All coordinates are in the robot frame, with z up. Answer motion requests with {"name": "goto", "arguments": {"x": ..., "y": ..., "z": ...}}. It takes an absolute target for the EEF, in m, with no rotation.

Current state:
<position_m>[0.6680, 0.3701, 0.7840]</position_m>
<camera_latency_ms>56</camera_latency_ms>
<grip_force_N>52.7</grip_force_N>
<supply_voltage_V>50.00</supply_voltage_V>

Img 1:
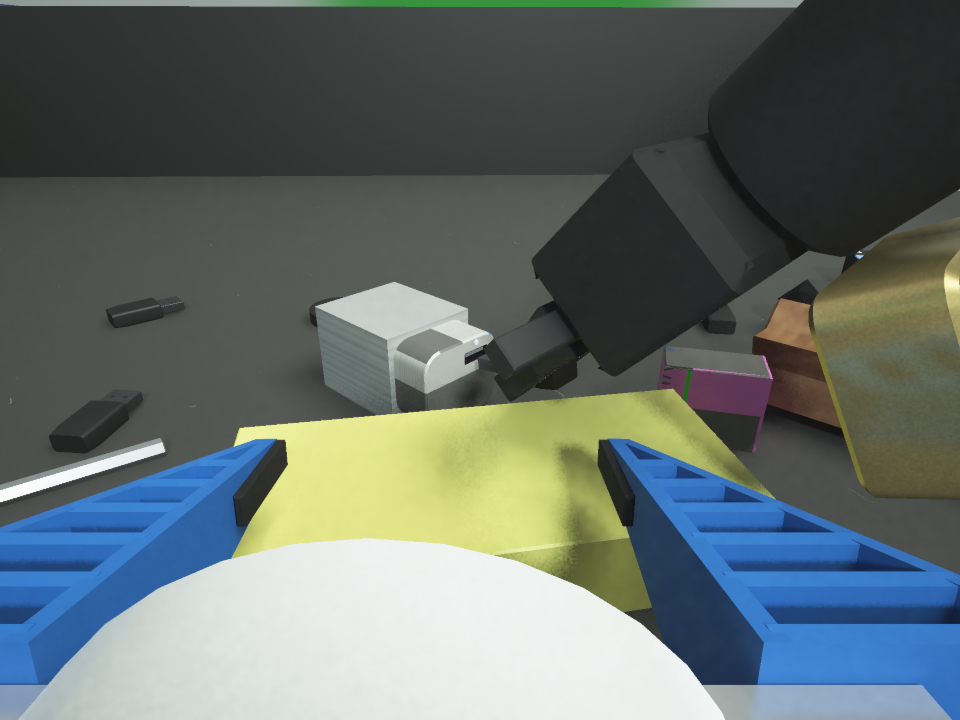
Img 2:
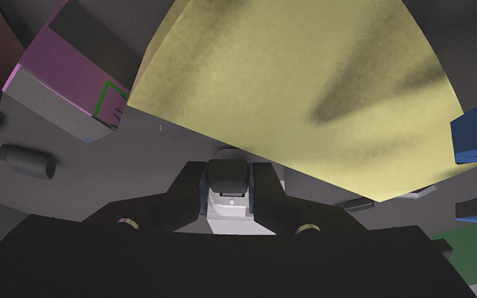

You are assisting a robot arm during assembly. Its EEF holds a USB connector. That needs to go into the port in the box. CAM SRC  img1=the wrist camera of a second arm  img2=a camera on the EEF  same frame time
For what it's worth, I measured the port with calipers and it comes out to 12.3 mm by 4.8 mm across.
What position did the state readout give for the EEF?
[0.6680, 0.3701, 0.7840]
